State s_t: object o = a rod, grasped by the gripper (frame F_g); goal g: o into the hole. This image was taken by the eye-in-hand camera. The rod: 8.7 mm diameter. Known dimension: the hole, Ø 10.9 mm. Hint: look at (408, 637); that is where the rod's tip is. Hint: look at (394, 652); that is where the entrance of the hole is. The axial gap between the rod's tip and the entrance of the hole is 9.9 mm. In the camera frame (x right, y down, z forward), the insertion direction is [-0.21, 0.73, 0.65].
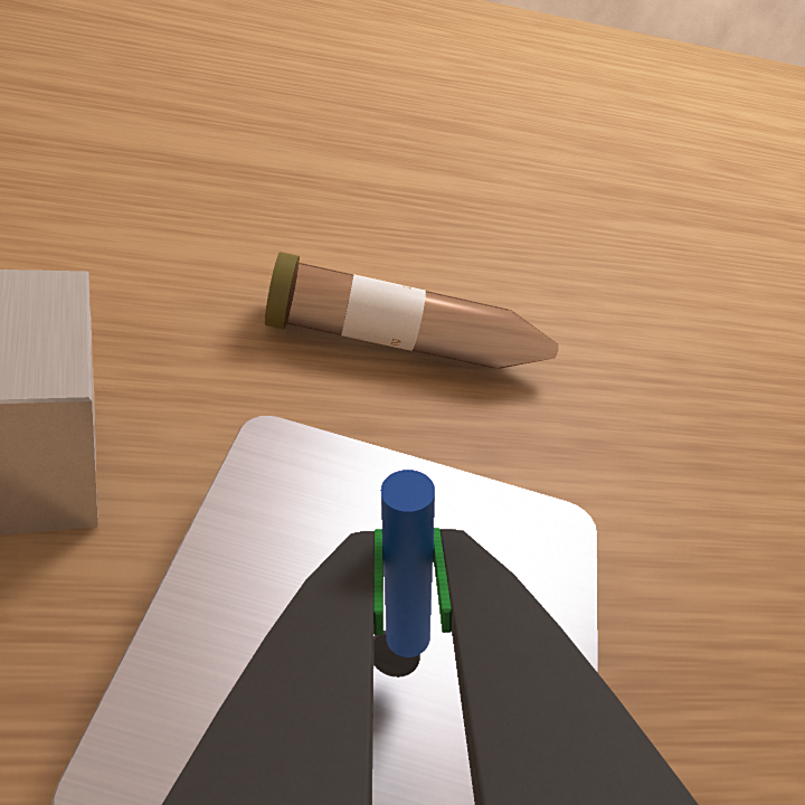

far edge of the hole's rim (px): (403, 631)
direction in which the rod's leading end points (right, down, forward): [0.01, 0.72, 0.69]
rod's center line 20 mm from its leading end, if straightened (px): (433, 576)
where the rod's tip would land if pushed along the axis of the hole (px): (397, 663)
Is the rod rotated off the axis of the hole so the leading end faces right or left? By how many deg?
right, 12 degrees
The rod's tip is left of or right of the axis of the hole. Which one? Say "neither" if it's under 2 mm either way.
neither
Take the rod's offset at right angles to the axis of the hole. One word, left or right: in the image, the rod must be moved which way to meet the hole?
left
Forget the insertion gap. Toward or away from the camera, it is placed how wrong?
Too much toward the camera
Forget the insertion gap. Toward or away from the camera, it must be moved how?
Away from the camera
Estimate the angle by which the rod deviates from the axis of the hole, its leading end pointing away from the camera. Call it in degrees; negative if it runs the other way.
6
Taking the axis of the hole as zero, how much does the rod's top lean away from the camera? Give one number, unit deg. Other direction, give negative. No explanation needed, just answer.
-6
